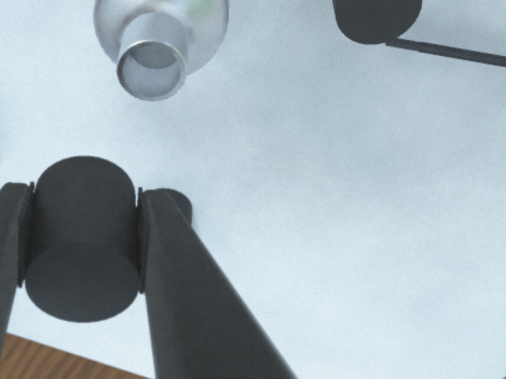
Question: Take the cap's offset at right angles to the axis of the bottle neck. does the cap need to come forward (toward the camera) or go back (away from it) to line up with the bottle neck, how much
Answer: forward, 19 mm
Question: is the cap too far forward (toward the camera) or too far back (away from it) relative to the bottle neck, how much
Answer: too far back, 19 mm
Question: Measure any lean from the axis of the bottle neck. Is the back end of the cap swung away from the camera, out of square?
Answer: No
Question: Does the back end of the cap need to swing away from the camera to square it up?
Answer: Yes
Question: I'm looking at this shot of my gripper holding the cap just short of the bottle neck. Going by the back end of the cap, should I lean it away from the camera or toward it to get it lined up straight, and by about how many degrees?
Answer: Away from the camera, 3°
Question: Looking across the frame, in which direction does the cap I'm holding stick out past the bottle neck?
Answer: To the left.
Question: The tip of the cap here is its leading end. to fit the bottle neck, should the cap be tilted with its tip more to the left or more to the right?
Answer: right
